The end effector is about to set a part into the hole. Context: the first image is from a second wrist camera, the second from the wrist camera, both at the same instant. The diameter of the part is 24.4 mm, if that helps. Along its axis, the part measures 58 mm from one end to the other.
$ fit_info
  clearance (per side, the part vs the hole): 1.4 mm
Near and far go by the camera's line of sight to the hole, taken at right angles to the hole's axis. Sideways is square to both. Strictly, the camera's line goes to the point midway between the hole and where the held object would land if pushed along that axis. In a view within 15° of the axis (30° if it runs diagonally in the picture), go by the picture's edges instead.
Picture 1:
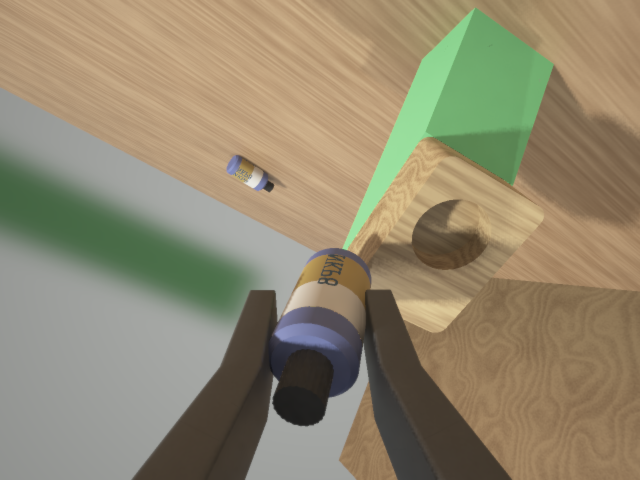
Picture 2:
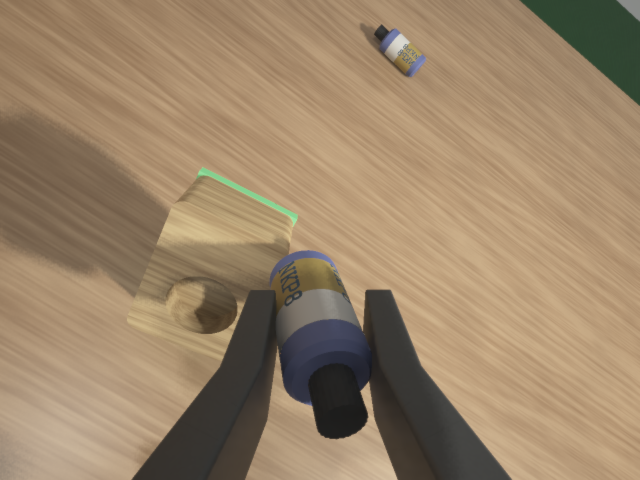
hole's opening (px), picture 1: x=451, y=236
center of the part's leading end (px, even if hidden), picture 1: x=337, y=276
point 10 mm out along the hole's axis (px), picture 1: x=460, y=250
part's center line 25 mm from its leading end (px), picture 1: x=325, y=317
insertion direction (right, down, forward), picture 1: [0.00, -0.46, 0.89]
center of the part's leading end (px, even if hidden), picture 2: x=303, y=276
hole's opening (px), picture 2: x=201, y=306
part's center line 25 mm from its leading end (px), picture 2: x=315, y=323
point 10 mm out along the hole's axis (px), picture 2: x=194, y=323
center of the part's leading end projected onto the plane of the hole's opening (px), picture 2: x=303, y=273
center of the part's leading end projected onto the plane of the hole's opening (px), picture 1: x=337, y=272
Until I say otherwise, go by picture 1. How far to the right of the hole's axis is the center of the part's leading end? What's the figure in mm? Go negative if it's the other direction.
-41.7
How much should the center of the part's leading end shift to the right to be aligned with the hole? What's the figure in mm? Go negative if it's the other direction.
41.7
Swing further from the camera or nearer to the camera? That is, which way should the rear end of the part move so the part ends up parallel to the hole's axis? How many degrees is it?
6° further
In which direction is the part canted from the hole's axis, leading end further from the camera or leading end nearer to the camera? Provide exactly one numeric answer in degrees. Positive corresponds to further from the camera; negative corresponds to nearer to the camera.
6
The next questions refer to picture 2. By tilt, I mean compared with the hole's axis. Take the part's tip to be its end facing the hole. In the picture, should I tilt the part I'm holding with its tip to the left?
No
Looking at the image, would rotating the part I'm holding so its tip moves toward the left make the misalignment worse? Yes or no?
Yes
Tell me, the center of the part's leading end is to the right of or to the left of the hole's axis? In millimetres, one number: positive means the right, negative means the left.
32.8
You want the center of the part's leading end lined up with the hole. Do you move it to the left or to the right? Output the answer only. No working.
left
